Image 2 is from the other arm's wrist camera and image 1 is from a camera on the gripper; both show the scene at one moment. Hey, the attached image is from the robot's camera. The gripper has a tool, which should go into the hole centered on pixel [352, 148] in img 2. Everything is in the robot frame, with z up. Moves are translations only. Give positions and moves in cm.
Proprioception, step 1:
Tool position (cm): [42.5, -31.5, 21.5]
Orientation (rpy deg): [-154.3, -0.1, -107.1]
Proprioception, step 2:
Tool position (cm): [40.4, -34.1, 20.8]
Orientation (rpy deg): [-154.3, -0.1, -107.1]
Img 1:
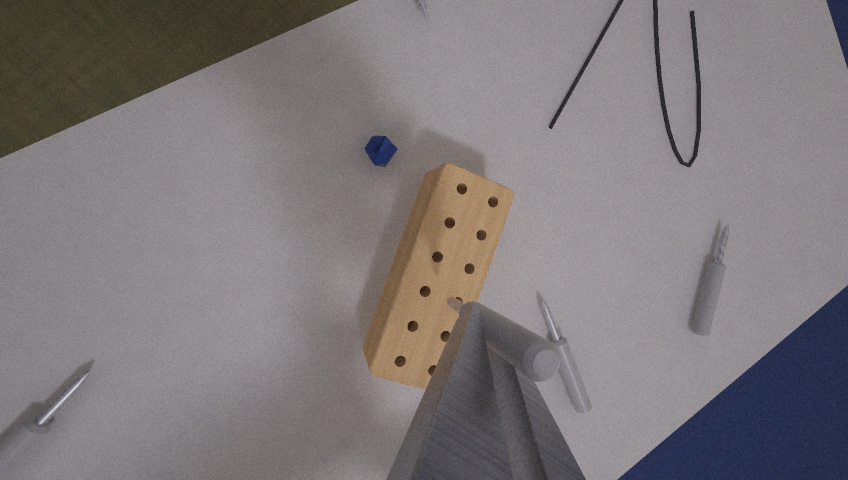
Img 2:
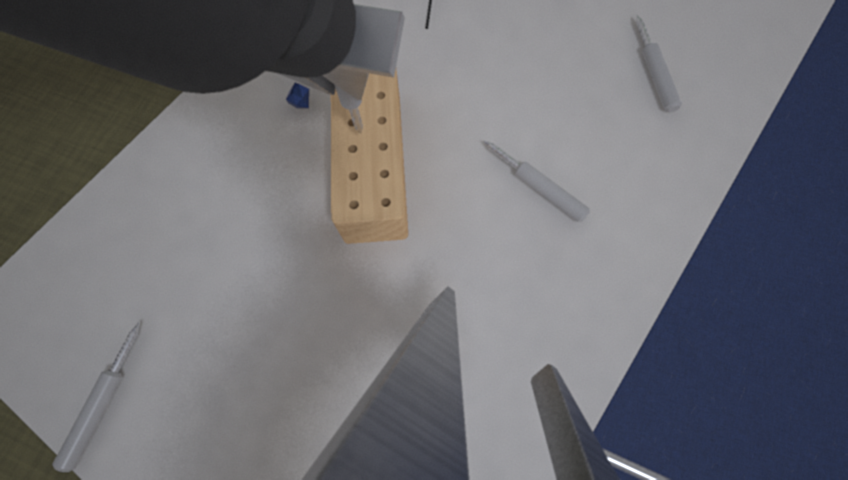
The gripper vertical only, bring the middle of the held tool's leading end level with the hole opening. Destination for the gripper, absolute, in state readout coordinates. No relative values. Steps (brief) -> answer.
Now at [40.4, -34.1, 20.8]
Move by [0.0, 0.0, -1.5]
x: 40.4 + 0.0 = 40.4
y: -34.1 + 0.0 = -34.1
z: 20.8 - 1.5 = 19.3
So: [40.4, -34.1, 19.3]
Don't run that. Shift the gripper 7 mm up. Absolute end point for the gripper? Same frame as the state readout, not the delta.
[40.4, -34.1, 21.5]
